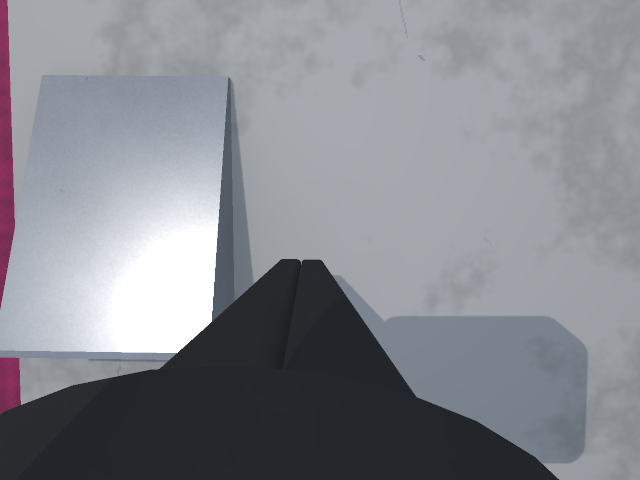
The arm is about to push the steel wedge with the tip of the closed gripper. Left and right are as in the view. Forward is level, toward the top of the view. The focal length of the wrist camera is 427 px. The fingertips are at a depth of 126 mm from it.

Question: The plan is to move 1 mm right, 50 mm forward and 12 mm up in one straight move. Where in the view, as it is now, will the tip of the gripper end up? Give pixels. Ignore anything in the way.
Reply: (300, 82)

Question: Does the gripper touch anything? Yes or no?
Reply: No

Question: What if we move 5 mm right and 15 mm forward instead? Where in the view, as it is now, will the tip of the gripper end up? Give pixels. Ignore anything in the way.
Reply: (316, 218)

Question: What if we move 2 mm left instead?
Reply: (296, 269)
